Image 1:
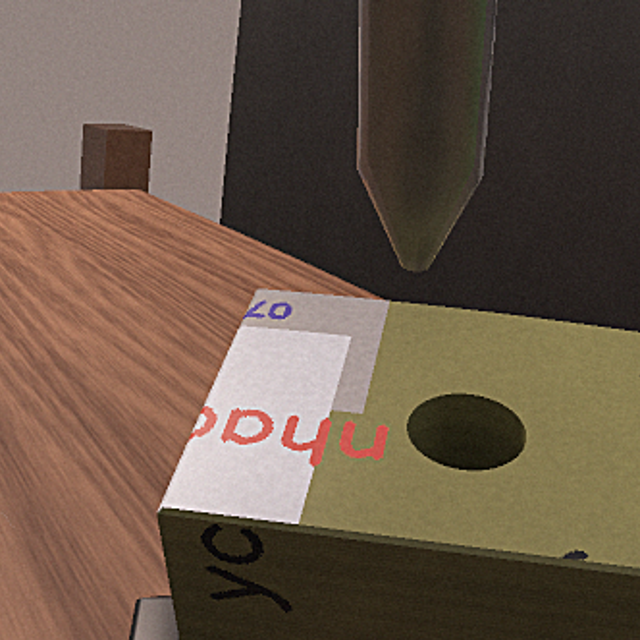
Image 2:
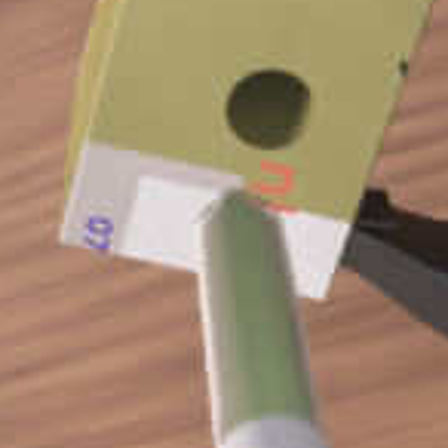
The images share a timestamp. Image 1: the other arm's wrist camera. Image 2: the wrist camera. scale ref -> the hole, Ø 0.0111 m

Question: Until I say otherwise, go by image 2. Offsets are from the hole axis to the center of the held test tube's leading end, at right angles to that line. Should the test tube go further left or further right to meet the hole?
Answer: right
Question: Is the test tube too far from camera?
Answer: Yes
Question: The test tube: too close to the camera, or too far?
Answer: Too far
